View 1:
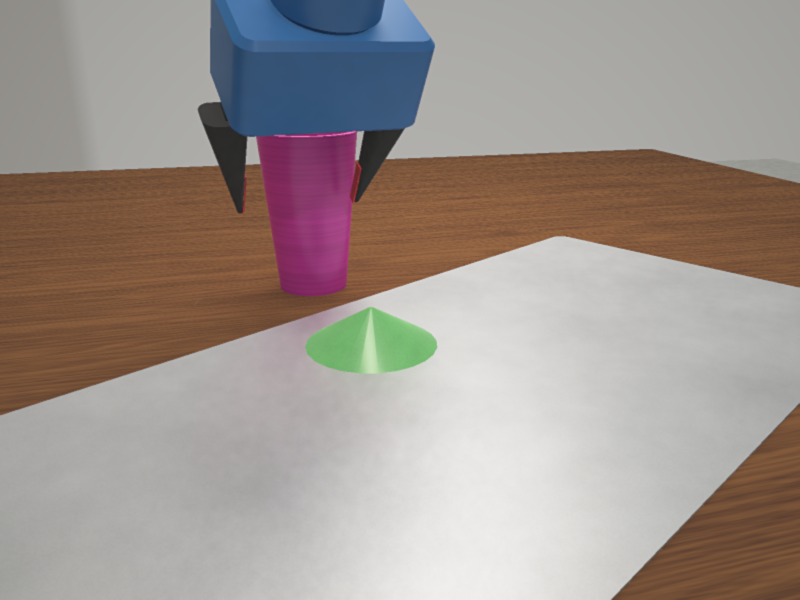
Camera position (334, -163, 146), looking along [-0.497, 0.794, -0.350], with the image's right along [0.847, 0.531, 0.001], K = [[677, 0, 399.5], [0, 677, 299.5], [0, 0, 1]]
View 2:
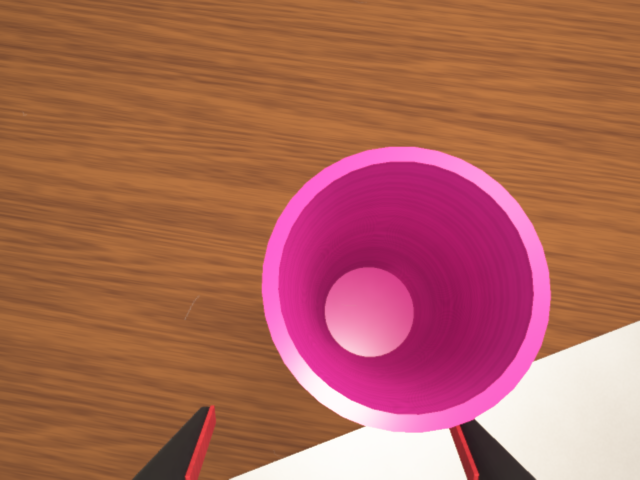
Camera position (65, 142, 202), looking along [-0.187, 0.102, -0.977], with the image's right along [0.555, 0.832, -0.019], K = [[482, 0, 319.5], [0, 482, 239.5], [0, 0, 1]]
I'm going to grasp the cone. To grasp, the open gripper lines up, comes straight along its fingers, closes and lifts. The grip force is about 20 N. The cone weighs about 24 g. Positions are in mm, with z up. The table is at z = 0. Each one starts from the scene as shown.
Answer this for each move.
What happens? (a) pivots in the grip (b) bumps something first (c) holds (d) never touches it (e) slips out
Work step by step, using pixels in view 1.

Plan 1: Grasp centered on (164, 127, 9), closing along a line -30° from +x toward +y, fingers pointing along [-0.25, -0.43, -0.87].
Open fingertips: (390, 302) and (449, 343)
Their height above the table: 9 mm
Way in: clear.
Between the pads: nothing. They close 3 mm short of it.
Answer: d

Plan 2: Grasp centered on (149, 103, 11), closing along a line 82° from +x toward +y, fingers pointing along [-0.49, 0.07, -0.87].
Open fingertips: (324, 346) and (408, 309)
Their height above the table: 11 mm
Way in: clear.
The fingers overlap it by 8 mm from their tips.
They meet a corner or a slope.
That's too steep for friction to hold.
Answer: e
